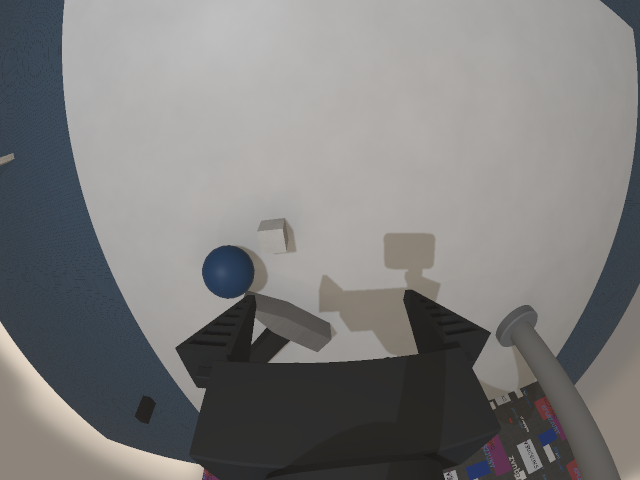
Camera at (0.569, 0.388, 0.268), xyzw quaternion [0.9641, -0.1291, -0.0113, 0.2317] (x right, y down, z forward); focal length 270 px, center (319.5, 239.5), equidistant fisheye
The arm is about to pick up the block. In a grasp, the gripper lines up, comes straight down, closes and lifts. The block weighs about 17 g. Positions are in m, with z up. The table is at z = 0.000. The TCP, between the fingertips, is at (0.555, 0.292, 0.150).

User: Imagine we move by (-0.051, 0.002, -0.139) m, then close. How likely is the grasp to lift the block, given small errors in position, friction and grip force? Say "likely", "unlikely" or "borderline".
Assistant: likely
